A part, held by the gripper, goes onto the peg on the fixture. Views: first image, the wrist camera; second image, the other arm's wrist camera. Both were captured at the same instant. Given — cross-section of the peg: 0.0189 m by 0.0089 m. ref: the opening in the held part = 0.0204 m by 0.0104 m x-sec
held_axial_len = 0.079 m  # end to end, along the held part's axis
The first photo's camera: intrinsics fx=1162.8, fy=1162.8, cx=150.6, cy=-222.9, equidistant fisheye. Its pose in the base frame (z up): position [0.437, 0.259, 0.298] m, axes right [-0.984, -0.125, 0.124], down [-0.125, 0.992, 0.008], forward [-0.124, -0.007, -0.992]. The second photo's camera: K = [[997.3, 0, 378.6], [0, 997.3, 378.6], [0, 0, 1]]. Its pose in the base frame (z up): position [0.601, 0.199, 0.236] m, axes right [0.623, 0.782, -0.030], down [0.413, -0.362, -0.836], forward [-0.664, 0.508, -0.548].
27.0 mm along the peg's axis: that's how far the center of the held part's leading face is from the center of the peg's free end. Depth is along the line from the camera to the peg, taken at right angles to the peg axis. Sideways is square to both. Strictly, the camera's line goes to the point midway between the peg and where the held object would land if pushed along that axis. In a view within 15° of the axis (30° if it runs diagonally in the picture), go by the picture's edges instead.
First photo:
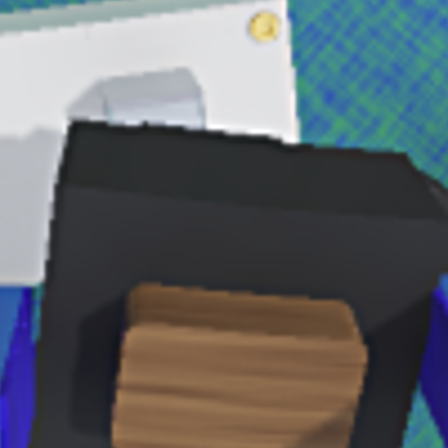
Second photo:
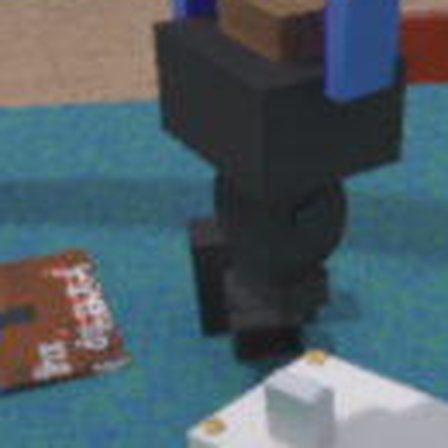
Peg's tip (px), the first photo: (158, 120)
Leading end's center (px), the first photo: (206, 169)
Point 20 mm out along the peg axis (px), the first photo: (173, 153)
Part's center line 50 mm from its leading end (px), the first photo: (223, 292)
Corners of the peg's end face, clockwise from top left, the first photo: (115, 111), (198, 99), (201, 129), (119, 141)
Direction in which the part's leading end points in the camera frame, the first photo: [0.00, 0.00, 1.00]
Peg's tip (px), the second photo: (297, 381)
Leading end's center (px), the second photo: (280, 290)
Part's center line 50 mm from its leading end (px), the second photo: (279, 115)
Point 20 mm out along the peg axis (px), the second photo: (291, 320)
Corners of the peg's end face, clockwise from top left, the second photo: (268, 377), (283, 367), (326, 385), (311, 396)
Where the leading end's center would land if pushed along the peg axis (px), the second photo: (288, 374)
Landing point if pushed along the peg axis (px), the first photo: (182, 123)
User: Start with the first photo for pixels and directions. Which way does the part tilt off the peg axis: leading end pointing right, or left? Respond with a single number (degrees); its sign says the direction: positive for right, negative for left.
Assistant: +6
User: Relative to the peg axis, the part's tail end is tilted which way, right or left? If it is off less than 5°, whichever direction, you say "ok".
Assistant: Left
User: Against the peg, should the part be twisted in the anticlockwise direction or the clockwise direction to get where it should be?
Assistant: anticlockwise
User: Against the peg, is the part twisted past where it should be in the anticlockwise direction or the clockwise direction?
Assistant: clockwise
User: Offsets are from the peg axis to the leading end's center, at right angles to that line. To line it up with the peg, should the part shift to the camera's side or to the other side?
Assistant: the camera's side
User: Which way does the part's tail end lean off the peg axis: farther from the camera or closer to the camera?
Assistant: Closer
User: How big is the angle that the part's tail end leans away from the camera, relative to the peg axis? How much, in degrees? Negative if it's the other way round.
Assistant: -3
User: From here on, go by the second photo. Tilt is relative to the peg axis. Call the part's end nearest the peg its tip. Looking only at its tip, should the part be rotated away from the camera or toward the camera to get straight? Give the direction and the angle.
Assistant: Toward the camera, 6°
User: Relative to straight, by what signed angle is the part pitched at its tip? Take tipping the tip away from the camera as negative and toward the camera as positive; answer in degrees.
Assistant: -6°
